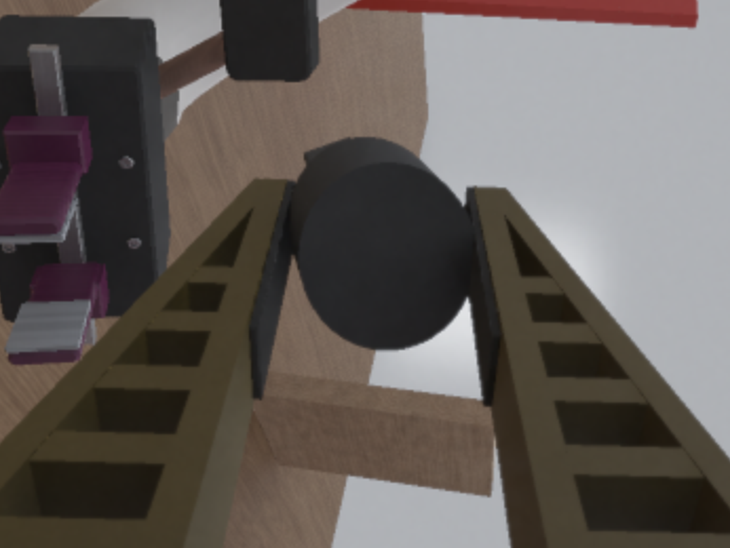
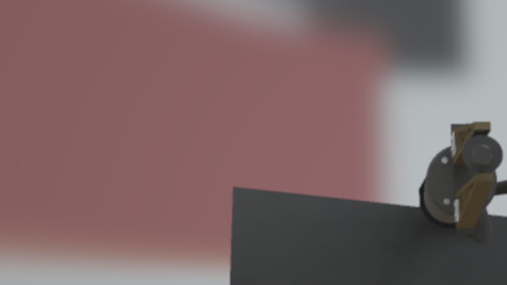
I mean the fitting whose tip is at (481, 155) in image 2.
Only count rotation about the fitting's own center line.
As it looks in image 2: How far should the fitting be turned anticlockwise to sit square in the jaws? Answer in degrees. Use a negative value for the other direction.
+18.8

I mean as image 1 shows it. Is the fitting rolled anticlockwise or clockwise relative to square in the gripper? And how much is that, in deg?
anticlockwise, 18.8 degrees

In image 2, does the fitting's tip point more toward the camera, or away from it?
toward

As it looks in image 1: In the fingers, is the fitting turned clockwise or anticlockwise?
anticlockwise
